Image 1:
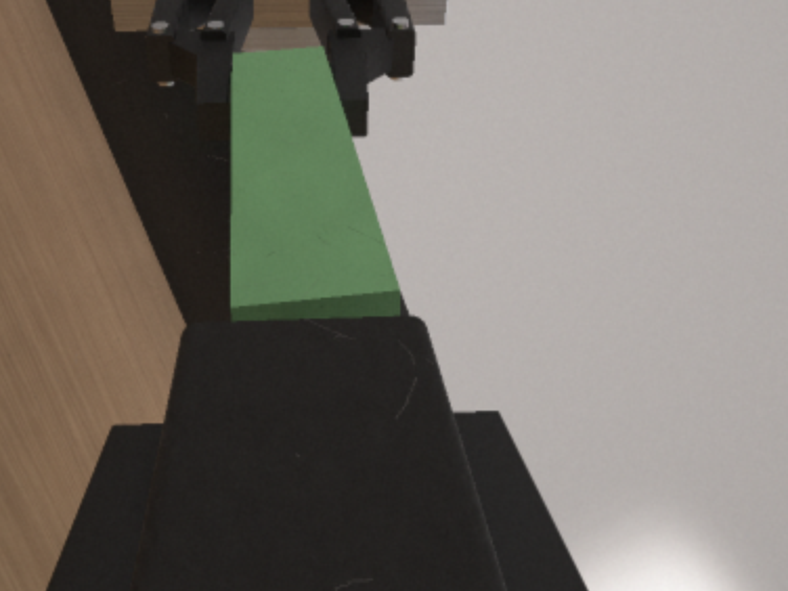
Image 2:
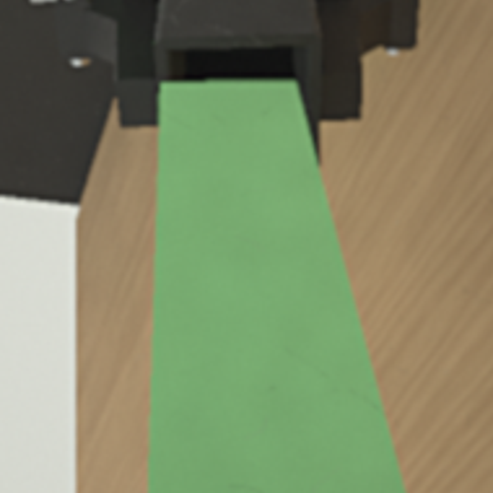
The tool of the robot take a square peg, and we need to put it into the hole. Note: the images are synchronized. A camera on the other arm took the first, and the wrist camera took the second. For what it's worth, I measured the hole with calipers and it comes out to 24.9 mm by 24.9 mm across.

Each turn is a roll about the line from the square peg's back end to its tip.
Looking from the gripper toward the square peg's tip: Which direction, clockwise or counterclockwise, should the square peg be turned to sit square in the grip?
counterclockwise
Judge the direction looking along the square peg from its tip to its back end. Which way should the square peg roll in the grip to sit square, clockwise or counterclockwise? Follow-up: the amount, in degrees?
clockwise, 3 degrees
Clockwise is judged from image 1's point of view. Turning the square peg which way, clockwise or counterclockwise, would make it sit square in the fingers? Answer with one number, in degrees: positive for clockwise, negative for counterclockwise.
3
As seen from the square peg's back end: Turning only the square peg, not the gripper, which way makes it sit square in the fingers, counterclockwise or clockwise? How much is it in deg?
counterclockwise, 3 degrees
